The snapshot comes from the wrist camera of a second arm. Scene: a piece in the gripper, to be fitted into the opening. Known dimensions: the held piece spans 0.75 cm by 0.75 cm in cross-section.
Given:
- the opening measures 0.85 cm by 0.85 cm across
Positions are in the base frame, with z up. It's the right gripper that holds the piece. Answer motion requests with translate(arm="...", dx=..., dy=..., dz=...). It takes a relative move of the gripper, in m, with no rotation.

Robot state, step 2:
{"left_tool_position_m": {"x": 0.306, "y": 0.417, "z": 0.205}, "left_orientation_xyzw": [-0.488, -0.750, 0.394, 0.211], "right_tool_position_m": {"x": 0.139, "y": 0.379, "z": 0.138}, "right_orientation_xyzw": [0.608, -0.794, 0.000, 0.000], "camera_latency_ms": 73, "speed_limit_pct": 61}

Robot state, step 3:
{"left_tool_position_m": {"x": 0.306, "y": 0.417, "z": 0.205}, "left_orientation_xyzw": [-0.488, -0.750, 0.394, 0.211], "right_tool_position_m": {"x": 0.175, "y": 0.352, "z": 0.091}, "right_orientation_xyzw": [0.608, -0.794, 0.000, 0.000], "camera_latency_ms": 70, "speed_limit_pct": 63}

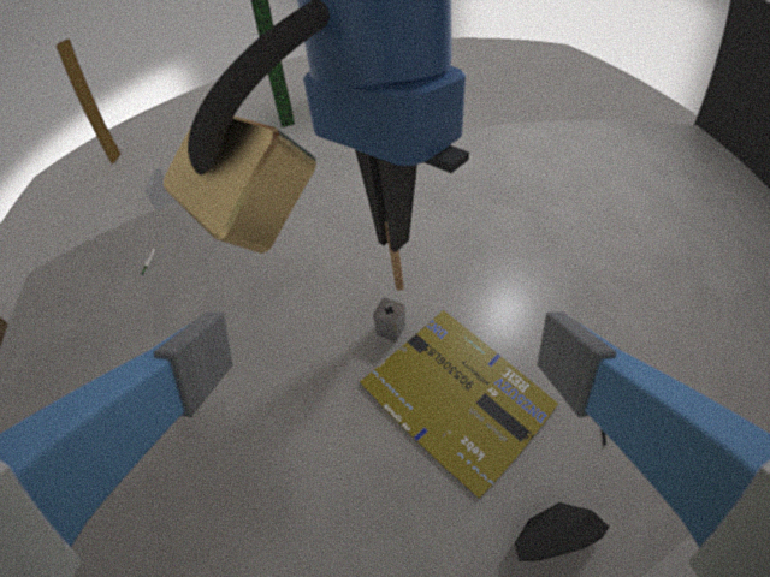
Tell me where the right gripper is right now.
{"x": 0.175, "y": 0.352, "z": 0.091}

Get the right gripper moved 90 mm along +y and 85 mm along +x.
translate(arm="right", dx=0.085, dy=0.090, dz=0.000)

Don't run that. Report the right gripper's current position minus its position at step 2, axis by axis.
{"x": 0.036, "y": -0.027, "z": -0.047}

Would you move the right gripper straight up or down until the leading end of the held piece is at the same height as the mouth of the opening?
translate(arm="right", dx=0.000, dy=0.000, dz=0.000)
